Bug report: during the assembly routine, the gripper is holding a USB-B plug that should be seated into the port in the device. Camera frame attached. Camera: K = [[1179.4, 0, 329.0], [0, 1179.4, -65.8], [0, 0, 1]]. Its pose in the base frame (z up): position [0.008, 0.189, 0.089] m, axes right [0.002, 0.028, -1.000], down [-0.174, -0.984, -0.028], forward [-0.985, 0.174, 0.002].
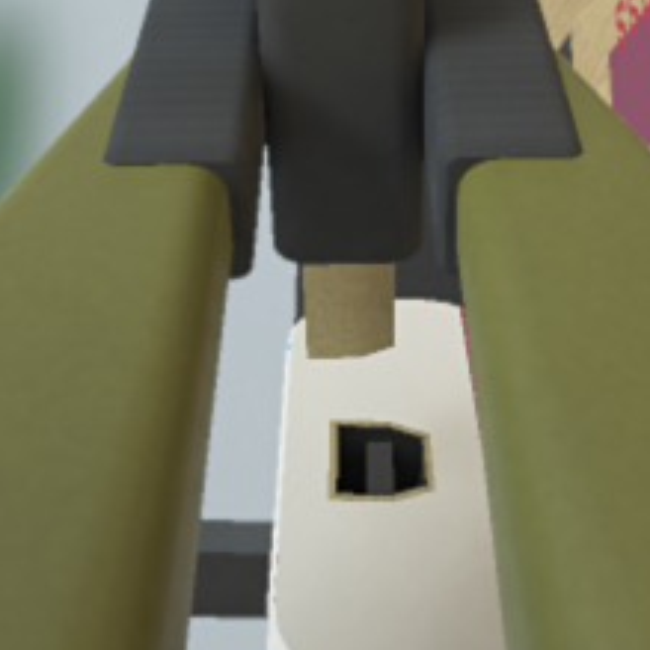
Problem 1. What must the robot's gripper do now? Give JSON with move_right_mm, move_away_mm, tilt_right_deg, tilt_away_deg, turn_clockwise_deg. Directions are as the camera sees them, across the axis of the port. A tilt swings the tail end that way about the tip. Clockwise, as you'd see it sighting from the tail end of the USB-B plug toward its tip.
{"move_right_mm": 3.1, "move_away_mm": 0.3, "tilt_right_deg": 3, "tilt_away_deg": 10, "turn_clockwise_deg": 0}
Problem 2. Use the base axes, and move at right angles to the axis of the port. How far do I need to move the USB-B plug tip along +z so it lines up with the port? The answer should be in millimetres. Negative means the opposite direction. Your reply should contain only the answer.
-3.1
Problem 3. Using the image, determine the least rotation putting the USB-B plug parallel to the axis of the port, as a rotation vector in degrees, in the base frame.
[-3, 1, 9]
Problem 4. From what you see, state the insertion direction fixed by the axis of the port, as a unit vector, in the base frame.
[-0.46, -0.89, 0.00]
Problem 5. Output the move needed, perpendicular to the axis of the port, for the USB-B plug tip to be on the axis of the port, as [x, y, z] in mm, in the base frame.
[-0.1, 0.0, -3.1]
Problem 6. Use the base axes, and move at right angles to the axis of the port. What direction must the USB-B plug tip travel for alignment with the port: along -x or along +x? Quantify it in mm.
-x, 0.1 mm
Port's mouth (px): [380, 459]
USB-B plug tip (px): [350, 324]
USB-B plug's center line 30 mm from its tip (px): [342, 23]
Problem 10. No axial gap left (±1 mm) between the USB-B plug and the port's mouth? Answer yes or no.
No
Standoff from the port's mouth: 14.1 mm
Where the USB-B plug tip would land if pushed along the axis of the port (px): [346, 459]
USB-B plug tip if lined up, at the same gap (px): [387, 324]
